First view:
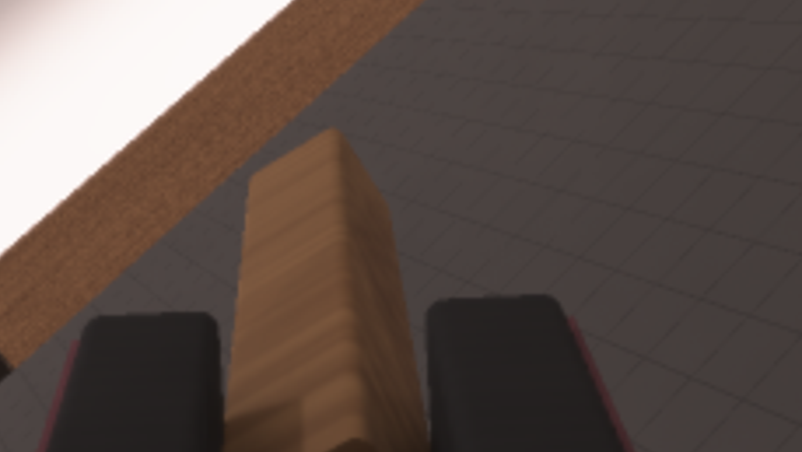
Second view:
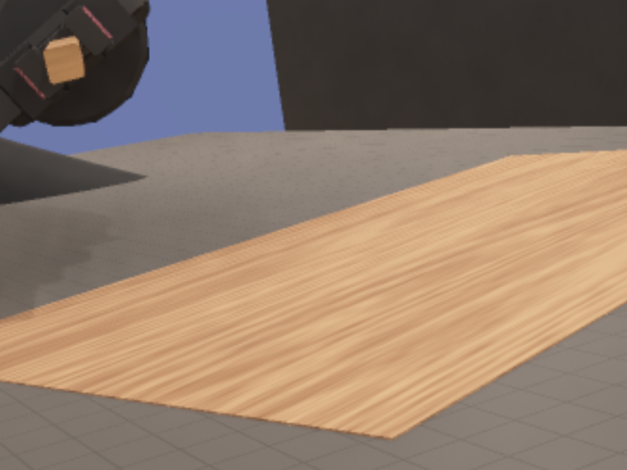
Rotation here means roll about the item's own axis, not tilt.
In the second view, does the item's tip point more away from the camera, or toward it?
toward

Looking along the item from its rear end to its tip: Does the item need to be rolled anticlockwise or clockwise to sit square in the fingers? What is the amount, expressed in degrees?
clockwise, 29 degrees
